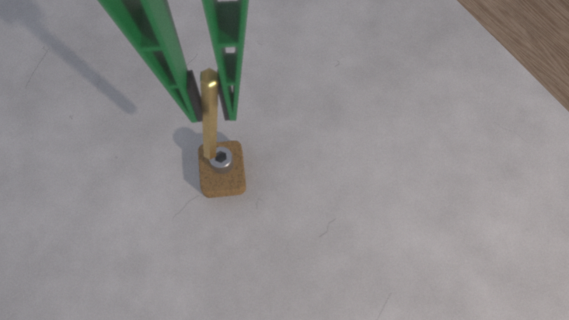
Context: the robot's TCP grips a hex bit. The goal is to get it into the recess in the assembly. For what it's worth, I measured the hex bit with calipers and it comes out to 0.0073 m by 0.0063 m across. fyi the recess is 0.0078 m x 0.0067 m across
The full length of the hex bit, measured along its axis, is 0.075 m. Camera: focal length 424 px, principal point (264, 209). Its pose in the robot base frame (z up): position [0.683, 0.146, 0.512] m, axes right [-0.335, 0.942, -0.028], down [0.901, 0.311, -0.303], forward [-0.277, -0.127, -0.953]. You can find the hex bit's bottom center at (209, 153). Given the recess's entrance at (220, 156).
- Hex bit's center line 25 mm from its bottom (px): (209, 134)
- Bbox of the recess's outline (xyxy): [214, 150, 226, 162]
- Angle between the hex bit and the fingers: 10°
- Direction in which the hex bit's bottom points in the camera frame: [-0.12, 0.23, 0.97]
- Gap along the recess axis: 20.5 mm
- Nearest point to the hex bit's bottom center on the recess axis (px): (215, 140)
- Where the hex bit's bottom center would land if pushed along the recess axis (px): (215, 169)

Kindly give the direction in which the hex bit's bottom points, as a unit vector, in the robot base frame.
[-0.02, -0.17, -0.99]

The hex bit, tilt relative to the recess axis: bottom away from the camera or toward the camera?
Away

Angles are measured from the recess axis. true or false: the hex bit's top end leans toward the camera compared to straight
true

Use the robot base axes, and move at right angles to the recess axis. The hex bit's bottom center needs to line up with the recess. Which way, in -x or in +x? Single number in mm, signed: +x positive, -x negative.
-8.0

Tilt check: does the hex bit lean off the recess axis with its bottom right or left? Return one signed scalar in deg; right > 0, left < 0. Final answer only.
-7

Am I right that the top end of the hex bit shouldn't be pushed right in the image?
Yes

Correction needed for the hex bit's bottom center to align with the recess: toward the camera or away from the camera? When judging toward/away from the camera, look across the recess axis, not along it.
Away

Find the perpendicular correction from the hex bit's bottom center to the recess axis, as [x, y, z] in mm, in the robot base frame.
[-8.0, 0.0, 0.0]

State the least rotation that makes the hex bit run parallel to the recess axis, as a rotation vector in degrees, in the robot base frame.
[10, -1, 0]

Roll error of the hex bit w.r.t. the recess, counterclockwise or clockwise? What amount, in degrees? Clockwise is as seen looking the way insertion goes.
4° clockwise

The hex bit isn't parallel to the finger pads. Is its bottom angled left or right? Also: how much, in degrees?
8° left
